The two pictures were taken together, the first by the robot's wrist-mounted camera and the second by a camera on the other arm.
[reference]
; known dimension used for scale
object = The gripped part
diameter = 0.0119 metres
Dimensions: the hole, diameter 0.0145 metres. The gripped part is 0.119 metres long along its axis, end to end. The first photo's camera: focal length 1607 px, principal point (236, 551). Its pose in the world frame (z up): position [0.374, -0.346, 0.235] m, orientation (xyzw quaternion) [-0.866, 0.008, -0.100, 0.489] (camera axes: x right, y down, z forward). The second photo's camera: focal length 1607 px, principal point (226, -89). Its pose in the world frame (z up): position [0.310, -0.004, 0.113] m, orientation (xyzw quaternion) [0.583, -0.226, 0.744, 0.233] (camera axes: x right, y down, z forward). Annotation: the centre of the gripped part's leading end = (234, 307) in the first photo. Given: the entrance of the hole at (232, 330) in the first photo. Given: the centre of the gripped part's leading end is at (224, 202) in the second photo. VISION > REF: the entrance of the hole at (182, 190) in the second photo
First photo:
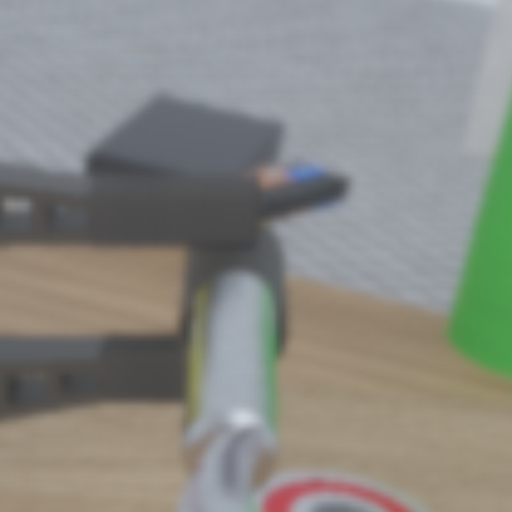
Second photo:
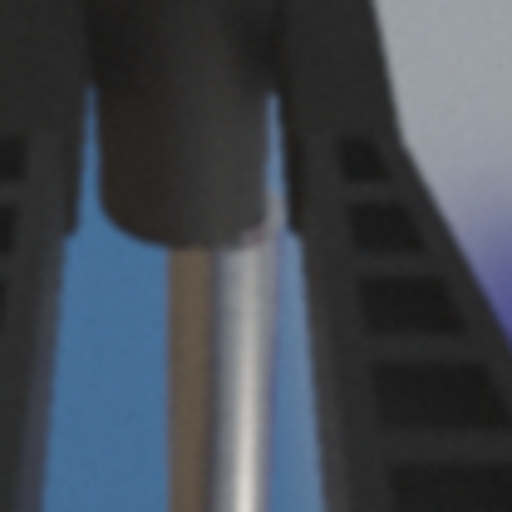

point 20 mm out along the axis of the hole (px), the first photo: (231, 380)
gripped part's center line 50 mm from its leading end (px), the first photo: (229, 447)
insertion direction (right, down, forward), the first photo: [0.01, -0.47, 0.88]
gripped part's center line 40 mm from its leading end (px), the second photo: (219, 474)
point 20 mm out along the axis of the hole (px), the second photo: (181, 336)
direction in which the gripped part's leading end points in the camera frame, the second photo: [0.02, -0.86, -0.51]
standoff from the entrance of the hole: 1.9 mm
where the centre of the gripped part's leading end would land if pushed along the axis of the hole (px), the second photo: (225, 188)
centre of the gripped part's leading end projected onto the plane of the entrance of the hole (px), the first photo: (234, 303)
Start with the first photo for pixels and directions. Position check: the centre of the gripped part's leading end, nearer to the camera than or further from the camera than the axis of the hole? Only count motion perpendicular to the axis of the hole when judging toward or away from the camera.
nearer
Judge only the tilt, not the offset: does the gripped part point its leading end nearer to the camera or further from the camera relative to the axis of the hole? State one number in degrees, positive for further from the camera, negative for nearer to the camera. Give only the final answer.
0.0
